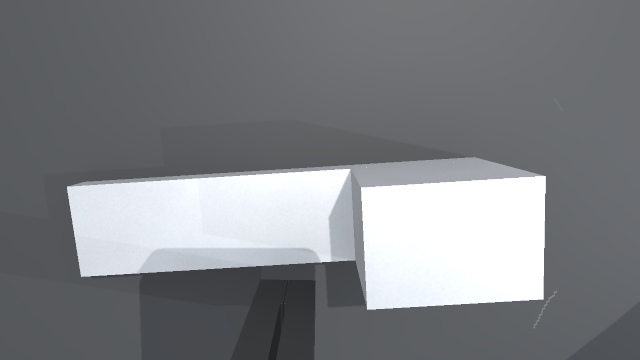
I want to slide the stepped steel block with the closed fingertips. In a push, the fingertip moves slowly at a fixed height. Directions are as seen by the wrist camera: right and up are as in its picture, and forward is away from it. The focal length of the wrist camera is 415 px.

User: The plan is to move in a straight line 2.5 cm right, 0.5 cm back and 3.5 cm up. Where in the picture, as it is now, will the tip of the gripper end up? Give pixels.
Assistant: (366, 201)

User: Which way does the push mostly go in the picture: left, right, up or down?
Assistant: up

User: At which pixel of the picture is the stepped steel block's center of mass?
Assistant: (355, 220)

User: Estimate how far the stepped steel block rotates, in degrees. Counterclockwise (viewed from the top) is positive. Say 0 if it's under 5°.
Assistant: 0
